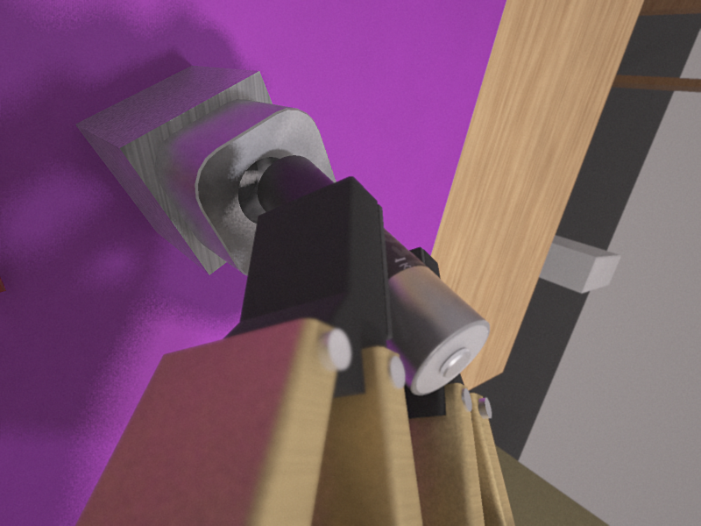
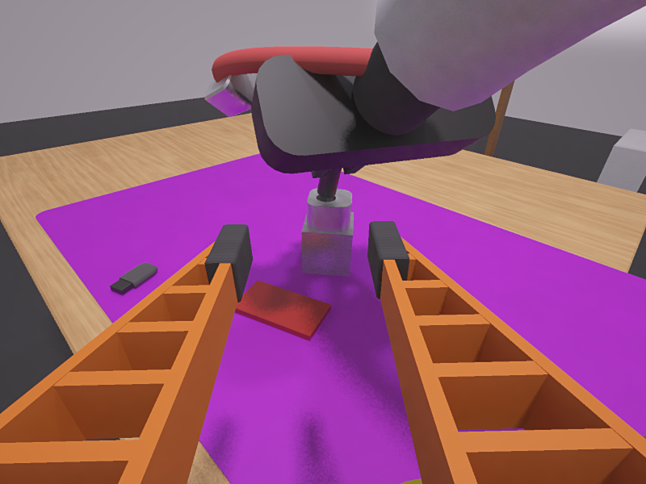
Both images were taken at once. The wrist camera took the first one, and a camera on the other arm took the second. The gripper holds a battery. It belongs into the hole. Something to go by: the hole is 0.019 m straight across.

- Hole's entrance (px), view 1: (269,192)
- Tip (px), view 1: (288,186)
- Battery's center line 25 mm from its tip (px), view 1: (335,236)
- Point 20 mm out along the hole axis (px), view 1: (314,211)
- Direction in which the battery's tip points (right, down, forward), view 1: [-0.54, -0.59, 0.60]
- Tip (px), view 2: (326,192)
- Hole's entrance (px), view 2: (326,197)
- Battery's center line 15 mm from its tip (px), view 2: (329,179)
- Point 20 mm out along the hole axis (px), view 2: (326,178)
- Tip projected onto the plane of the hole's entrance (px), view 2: (326,195)
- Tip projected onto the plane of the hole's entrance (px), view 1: (280,183)
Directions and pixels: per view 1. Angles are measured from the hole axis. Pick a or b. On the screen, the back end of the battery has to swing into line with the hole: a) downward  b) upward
b
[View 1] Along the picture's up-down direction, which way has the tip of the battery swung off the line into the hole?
Upward
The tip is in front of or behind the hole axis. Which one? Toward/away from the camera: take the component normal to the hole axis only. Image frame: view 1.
Behind
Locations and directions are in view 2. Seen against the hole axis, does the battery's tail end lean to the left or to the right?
Right
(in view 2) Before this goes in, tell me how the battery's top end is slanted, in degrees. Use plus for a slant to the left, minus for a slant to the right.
-8°
